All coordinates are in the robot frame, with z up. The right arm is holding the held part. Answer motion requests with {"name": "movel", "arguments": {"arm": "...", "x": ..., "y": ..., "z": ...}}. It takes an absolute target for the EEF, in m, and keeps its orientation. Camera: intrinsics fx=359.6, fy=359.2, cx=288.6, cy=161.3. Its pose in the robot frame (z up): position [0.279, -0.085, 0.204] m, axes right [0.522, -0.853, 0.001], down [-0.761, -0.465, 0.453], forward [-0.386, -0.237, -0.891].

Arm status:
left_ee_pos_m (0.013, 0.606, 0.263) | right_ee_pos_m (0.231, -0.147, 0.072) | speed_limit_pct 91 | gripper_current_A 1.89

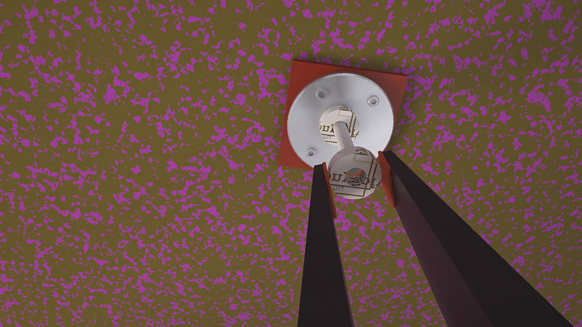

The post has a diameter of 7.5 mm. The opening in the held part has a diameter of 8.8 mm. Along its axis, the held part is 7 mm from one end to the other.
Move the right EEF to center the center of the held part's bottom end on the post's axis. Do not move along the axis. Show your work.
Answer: Now at (0.231, -0.147, 0.072)
Move by (0.000, -0.001, 0.000)
x: 0.231 + 0.000 = 0.231
y: -0.147 - 0.001 = -0.148
z: 0.072 + 0.000 = 0.072
Final answer: {"name": "movel", "arguments": {"arm": "right", "x": 0.231, "y": -0.148, "z": 0.072}}

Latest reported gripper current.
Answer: 1.89 A
